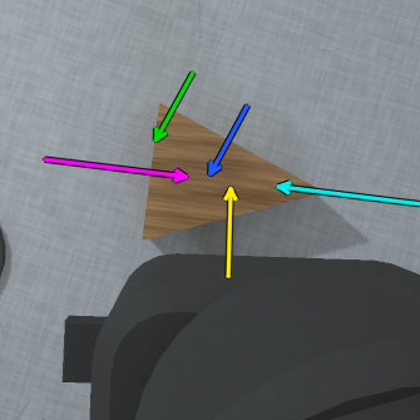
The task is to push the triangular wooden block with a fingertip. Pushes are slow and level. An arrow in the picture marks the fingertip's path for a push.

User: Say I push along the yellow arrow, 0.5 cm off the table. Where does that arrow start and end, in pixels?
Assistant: From [228, 276] to [230, 189]

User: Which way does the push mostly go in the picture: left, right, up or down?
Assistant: up

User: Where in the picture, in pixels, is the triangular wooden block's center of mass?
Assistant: [207, 178]

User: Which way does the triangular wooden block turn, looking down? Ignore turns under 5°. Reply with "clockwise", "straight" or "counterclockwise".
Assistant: counterclockwise
